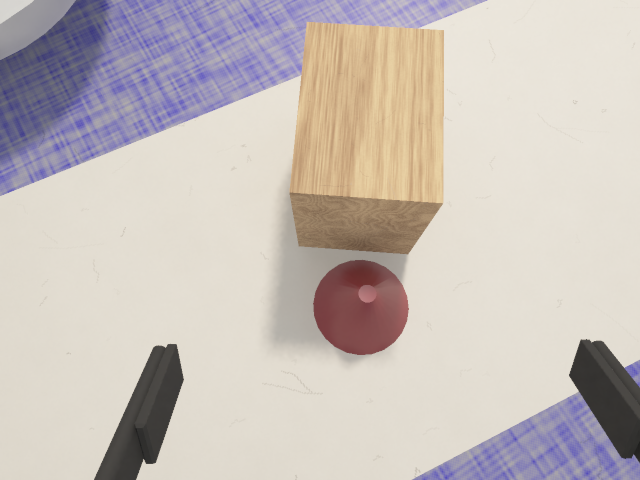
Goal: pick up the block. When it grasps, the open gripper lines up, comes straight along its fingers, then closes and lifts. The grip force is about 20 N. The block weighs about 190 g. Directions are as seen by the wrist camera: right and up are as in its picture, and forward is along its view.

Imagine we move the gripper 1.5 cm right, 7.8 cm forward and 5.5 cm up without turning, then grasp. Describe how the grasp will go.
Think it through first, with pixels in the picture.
Open fingertips: [280, 163] and [502, 161]
Their height above the table: 7.0 cm
Way in: clear.
The fingers overlap it by 0.9 cm from their tips.
Width at the pads: 5.6 cm
Once gripped, the pads press on it head-on.
Weight: about 190 g
Center of mass: [363, 150]
The pads can hold that.
Answer: It's held firmly, and lifts cleanly.

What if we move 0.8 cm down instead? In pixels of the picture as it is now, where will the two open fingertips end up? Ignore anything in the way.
[181, 398] and [573, 393]

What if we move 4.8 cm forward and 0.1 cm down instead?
[225, 324] and [491, 321]
